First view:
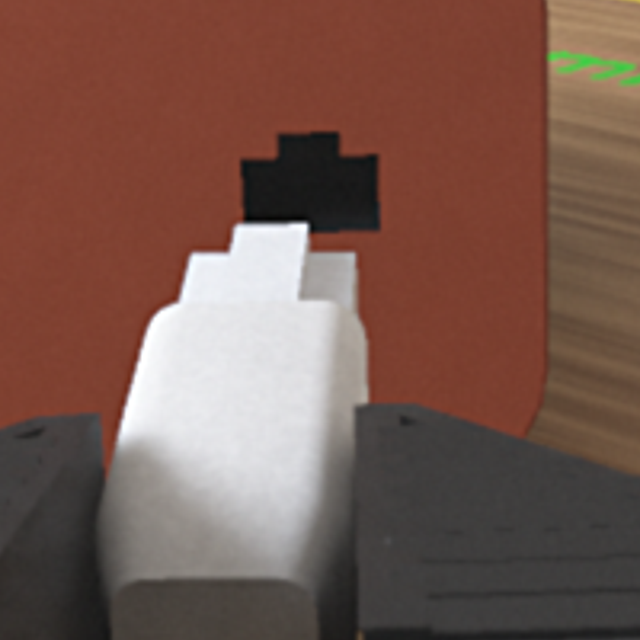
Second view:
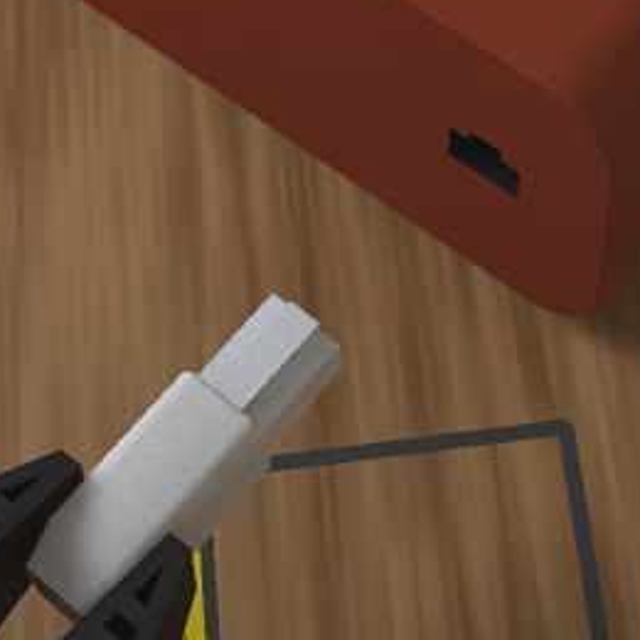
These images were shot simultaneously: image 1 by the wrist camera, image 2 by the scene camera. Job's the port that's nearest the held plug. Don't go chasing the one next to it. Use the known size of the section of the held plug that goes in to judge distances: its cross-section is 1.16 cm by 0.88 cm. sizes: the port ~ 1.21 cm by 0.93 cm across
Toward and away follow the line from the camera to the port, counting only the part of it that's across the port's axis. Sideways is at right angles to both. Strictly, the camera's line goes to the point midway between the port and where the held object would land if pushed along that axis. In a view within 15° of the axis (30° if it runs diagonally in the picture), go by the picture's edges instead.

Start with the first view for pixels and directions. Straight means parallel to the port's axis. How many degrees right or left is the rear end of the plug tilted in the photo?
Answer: 2° left.
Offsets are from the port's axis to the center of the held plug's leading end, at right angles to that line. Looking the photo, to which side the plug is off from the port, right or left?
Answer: Left
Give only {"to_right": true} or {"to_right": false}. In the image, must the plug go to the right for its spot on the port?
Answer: {"to_right": true}
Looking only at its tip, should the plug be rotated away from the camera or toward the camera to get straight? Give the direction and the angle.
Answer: Away from the camera, 5°
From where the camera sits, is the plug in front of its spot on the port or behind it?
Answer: in front
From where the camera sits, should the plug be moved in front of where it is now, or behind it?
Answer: behind
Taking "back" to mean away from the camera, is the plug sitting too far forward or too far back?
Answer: too far forward
